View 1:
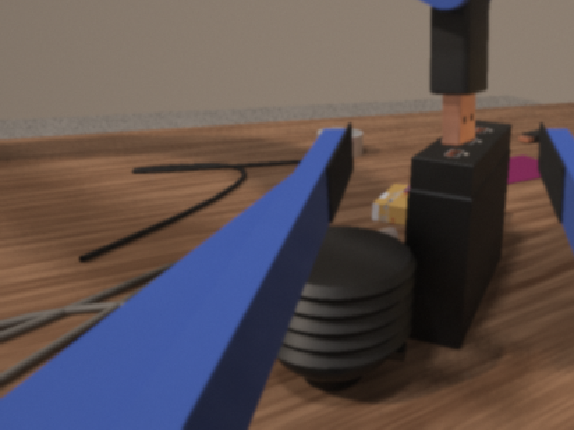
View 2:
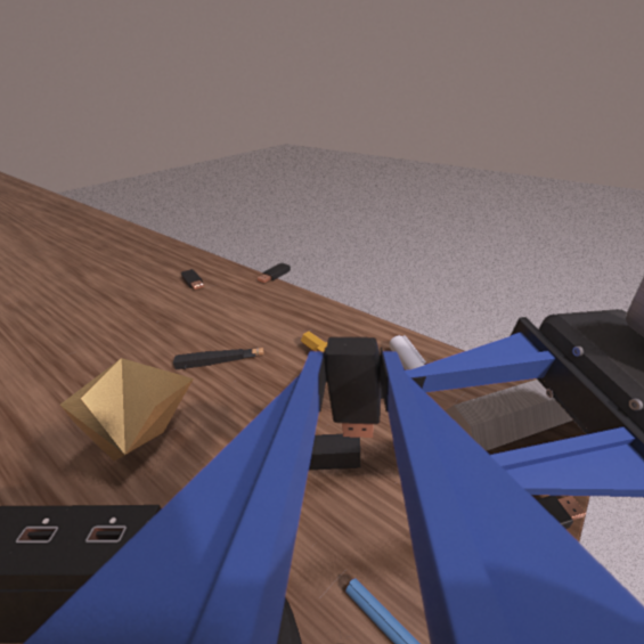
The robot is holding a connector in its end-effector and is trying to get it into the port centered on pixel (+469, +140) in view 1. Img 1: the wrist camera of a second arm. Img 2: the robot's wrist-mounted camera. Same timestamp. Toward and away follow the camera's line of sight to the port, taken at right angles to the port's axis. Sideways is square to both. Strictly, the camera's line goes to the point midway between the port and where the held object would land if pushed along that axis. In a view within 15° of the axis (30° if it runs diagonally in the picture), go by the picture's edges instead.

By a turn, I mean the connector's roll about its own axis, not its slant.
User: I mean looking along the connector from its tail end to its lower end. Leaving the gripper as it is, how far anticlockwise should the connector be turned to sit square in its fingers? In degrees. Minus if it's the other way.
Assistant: 5

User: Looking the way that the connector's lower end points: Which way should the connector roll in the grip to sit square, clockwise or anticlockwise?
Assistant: Anticlockwise

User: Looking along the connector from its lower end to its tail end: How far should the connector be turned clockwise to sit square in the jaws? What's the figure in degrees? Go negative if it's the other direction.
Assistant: 5

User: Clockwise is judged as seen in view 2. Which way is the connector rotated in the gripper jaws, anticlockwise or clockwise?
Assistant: Clockwise
